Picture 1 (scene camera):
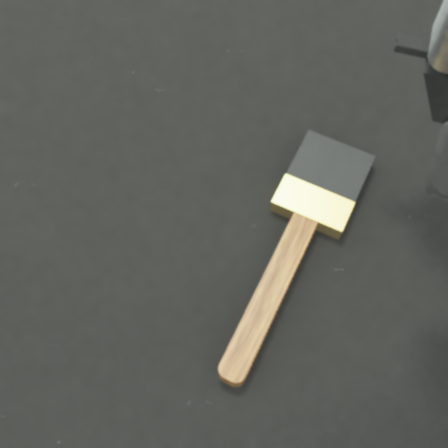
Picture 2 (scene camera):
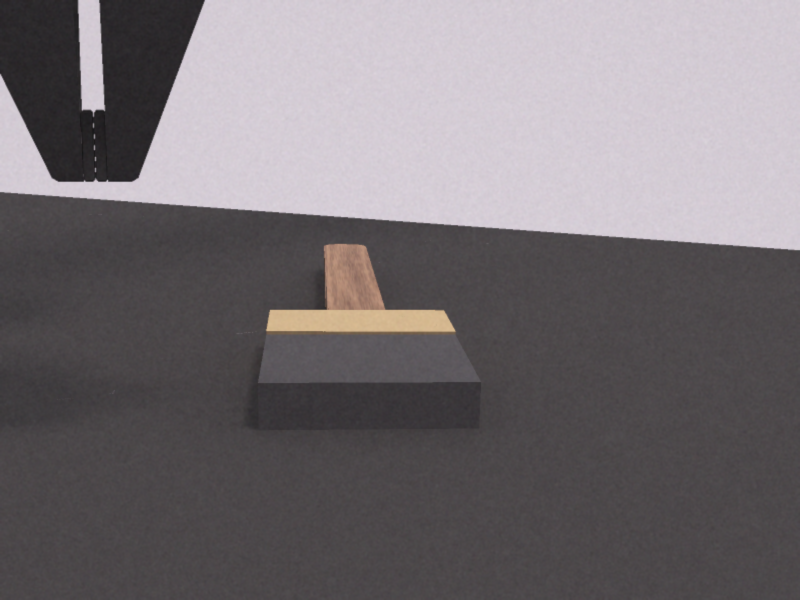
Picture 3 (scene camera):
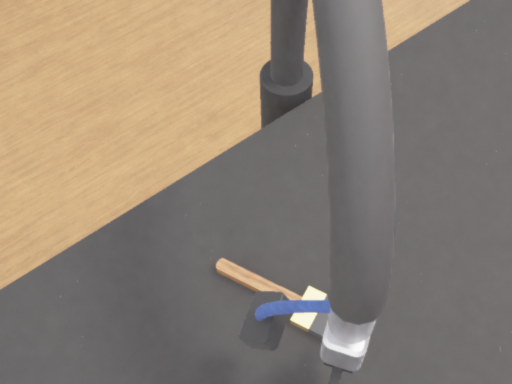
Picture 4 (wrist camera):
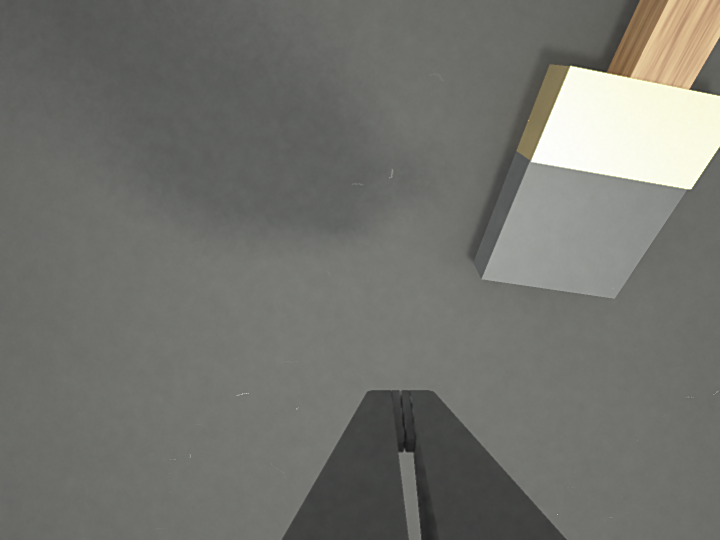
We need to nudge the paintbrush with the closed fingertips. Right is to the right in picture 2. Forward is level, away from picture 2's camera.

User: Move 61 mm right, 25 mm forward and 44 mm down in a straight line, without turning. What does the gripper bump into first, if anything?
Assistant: Nothing
